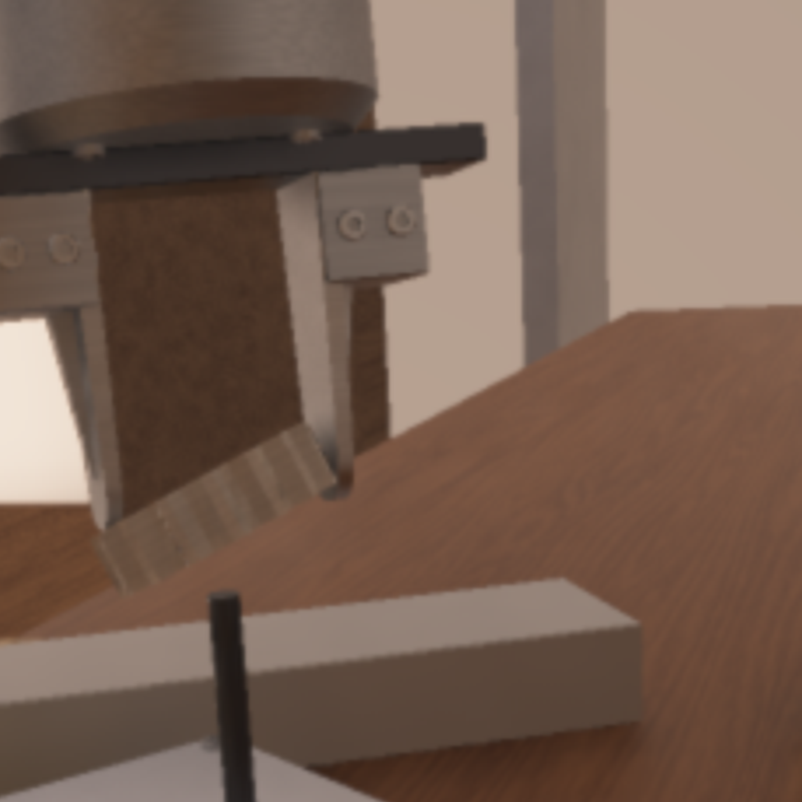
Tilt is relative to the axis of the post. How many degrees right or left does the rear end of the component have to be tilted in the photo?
24.1° right.
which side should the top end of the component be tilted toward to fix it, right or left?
right
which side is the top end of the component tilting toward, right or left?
left
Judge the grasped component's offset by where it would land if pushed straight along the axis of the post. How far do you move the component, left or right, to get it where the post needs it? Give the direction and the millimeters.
1.8 mm left
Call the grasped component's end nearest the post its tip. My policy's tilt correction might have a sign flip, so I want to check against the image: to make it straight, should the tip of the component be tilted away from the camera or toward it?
The tip should be tilted away from the camera.
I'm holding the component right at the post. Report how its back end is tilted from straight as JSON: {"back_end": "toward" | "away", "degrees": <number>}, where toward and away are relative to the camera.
{"back_end": "away", "degrees": 9.8}
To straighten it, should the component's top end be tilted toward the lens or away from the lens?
Toward the lens, 9.8 degrees.
